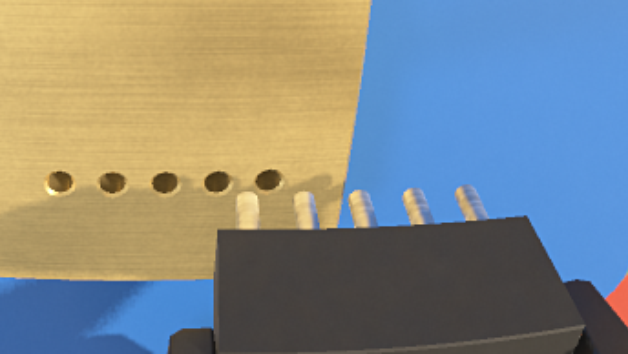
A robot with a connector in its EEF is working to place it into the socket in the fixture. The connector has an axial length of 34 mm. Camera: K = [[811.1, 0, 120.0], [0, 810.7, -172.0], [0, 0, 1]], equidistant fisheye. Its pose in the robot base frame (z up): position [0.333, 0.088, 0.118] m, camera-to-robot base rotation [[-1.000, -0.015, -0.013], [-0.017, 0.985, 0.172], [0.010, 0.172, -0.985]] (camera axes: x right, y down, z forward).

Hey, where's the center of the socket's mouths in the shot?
(165, 184)

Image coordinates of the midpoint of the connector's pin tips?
(358, 198)

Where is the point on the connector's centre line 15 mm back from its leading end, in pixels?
(377, 266)

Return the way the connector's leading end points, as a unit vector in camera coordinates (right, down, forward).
[0.09, -0.18, 0.98]

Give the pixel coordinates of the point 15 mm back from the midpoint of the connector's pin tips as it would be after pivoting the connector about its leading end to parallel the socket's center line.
(388, 263)

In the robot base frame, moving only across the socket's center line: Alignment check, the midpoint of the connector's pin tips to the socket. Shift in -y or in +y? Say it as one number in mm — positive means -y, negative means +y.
-4.5

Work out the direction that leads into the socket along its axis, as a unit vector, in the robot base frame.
[0.00, 0.00, -1.00]

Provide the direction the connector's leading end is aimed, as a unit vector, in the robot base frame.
[-0.10, -0.02, -0.99]

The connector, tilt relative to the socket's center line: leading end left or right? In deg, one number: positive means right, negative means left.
+6

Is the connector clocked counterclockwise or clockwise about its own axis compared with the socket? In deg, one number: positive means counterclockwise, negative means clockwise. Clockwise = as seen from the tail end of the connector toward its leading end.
+1
